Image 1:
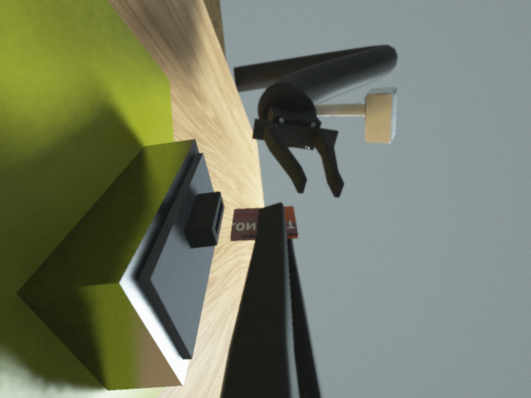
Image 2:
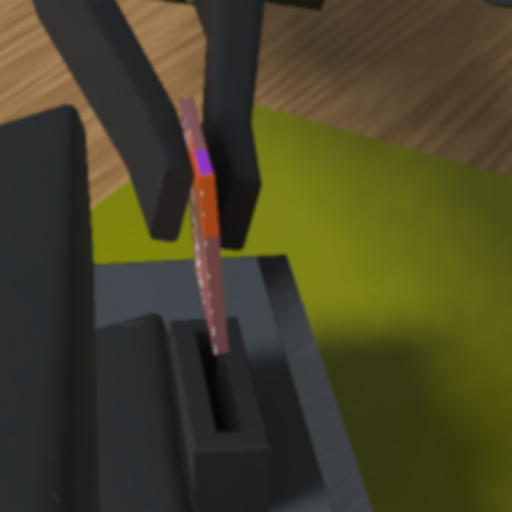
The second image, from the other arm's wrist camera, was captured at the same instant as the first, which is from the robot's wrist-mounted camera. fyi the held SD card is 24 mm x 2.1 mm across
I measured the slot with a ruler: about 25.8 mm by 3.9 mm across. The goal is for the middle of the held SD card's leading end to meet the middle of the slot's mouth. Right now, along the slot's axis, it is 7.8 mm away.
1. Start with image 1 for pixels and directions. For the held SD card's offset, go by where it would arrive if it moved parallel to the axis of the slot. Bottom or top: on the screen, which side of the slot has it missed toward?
bottom

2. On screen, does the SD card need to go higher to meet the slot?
Yes

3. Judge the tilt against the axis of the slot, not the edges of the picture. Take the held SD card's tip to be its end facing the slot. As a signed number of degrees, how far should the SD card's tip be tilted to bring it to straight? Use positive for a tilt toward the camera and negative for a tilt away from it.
-3°

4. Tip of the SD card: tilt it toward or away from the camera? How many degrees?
Away, 3°

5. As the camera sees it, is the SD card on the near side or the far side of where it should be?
the near side

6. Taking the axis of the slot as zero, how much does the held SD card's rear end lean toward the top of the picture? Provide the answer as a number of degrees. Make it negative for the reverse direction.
-4

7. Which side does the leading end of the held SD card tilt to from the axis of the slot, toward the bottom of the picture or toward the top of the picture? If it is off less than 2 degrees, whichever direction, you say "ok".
up

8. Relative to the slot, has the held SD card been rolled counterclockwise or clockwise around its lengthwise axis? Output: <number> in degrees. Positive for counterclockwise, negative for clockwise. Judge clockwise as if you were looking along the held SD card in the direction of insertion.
0

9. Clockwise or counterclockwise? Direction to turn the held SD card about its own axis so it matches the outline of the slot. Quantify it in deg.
0 degrees
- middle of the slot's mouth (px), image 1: (219, 216)
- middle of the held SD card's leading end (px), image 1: (232, 224)
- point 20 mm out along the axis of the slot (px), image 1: (256, 212)
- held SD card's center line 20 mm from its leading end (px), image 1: (271, 222)
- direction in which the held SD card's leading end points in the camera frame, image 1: [-1.00, 0.05, 0.03]
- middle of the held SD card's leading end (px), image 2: (211, 308)
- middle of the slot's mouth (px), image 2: (217, 378)
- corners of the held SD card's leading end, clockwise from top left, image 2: (195, 267), (207, 266), (228, 353), (214, 355)
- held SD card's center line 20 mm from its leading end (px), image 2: (201, 202)
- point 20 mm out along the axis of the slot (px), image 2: (219, 273)
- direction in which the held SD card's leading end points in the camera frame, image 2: [0.14, 0.86, 0.50]
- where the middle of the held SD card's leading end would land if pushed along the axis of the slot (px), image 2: (210, 348)
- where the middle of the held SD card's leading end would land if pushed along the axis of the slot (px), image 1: (217, 225)
